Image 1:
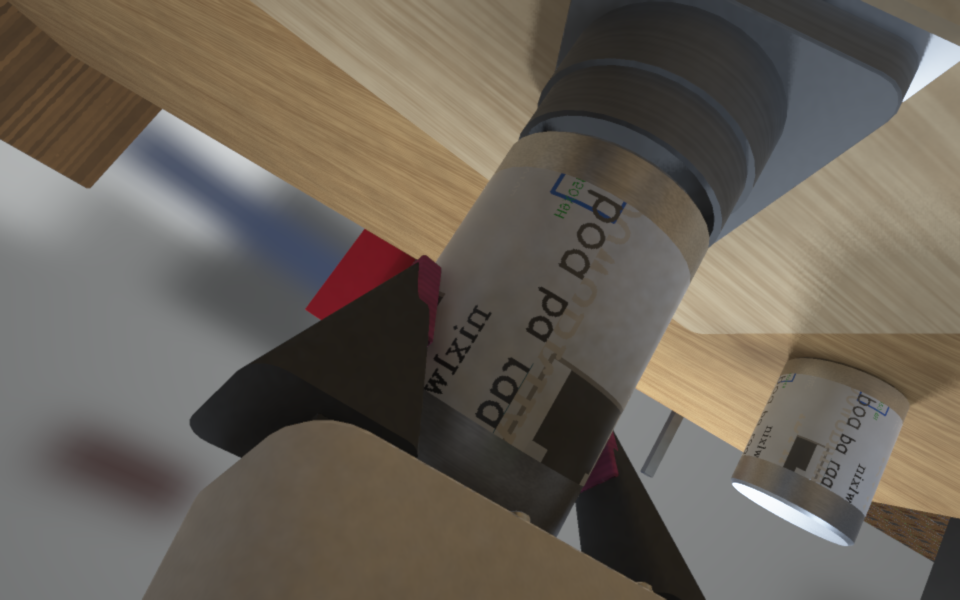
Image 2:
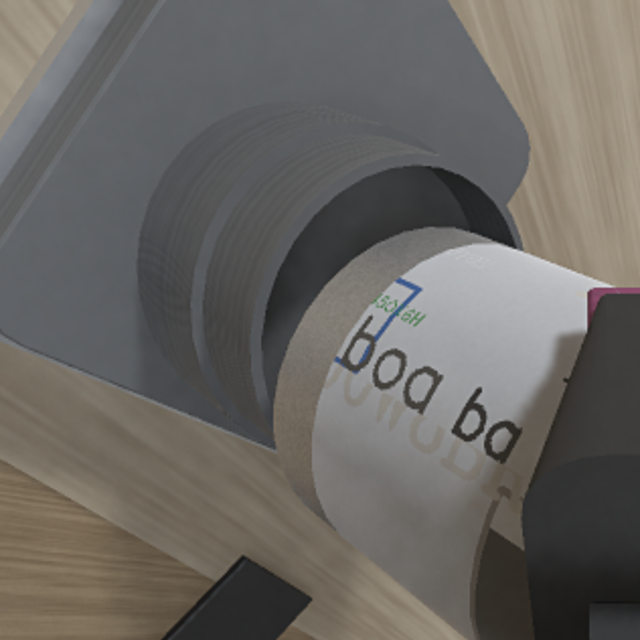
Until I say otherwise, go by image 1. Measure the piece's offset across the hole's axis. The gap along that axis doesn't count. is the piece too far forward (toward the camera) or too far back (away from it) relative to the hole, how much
too far forward, 9 mm
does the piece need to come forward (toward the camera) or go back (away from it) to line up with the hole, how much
back, 9 mm
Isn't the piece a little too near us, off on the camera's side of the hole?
Yes
